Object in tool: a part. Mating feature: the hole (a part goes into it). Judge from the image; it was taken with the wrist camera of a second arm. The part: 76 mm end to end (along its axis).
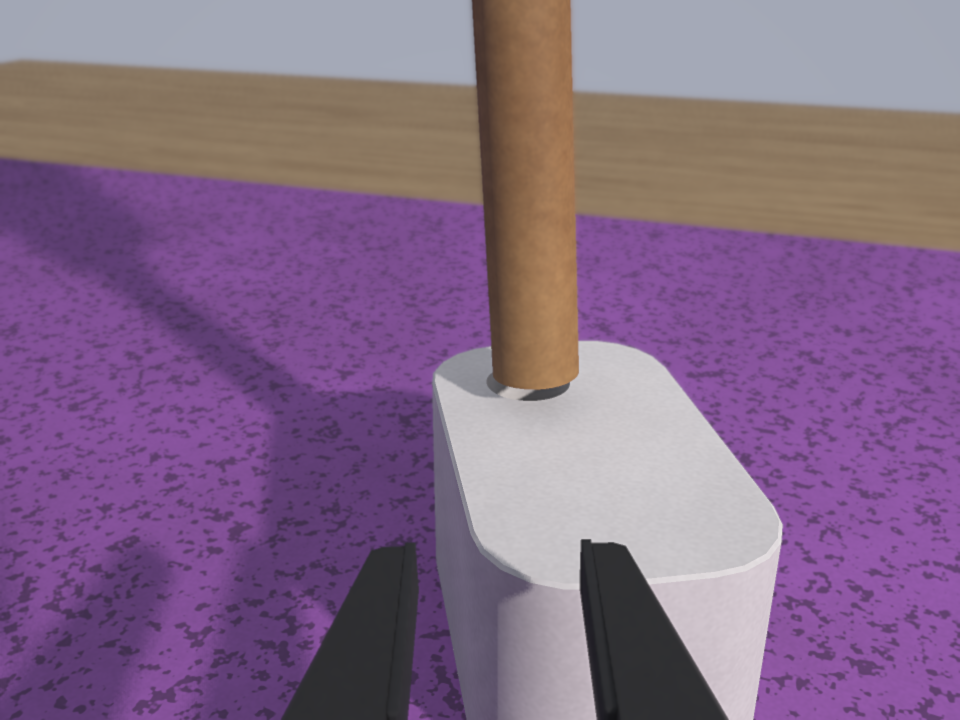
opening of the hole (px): [528, 381]
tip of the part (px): [535, 372]
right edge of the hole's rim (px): [570, 382]
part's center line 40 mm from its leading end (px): [524, 89]
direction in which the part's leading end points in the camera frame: [0.06, 0.93, 0.37]
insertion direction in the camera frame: [0.00, 0.91, 0.42]
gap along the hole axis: 4.6 mm
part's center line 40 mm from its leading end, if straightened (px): [543, 91]
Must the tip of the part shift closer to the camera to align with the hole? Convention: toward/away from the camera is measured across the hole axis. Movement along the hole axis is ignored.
no
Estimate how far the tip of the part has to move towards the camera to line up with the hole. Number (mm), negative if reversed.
-6.1
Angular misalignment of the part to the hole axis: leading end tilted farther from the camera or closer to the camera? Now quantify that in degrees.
closer, 3°
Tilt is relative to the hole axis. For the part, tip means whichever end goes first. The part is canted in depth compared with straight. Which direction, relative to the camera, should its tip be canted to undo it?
Away from the camera
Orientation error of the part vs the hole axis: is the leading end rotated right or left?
right
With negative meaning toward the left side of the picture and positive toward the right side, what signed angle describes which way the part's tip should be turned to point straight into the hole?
-3°
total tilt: 5°
